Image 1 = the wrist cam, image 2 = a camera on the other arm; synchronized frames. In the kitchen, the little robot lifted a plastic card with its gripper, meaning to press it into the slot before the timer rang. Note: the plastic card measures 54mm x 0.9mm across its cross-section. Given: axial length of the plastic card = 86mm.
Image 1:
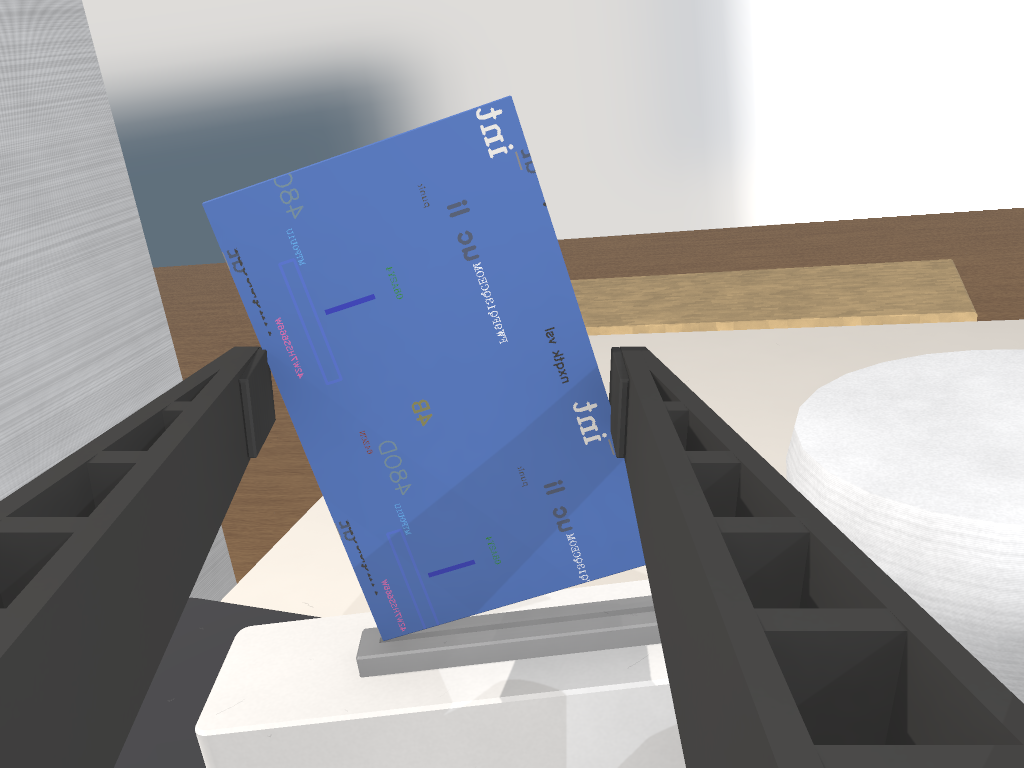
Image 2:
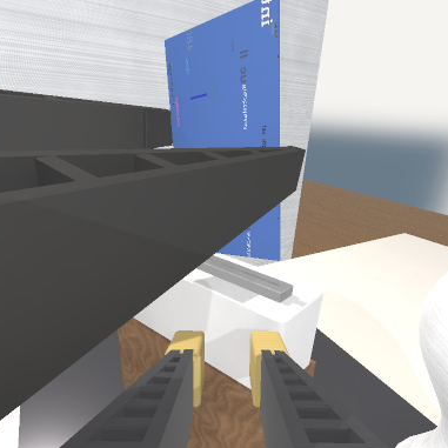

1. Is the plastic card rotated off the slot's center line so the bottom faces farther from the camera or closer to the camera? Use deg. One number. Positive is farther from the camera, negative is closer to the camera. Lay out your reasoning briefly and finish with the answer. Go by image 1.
If it were straight, the plastic card would be seen about 58° from end-on
It's seen about 63° from end-on
Its rear end leans 63 - 58 = 5° farther from the camera, so its bottom points closer to the camera
Answer: -5

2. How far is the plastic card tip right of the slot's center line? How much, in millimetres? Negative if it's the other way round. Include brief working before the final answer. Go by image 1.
Bottom at [519, 601], slot at [523, 623]
Gap along the axis ≈ 5.2 mm
Pushed straight in, it lands at [523, 624]
Its miss has a component of 0.2 px left
Scale that way ≈ 5.33 px/mm
Offset = 0.2 / 5.33 = 0.0 mm
Answer: 0.0

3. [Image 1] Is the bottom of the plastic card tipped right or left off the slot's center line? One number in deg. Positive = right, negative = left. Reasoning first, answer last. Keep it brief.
Bottom at [519, 601]
50 mm back along its center line: [428, 353]
If it were straight, that would be at [481, 347]
The difference has a component of 53.6 px left
At about 5.87 px/mm, that's 53.6 / 5.87 = 9.1 mm
Its rear end leans asin(9.1 / 50) = 10° that way, so its bottom points right
Answer: 10
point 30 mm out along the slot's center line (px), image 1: [501, 480]
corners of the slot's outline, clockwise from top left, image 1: [383, 637], [665, 604], [666, 609], [382, 642]
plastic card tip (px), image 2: [225, 254]
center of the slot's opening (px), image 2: [225, 265]
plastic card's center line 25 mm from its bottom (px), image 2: [222, 193]
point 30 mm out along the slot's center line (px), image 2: [229, 195]
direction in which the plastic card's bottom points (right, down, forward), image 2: [0.04, 0.96, 0.28]
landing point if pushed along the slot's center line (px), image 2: [224, 265]
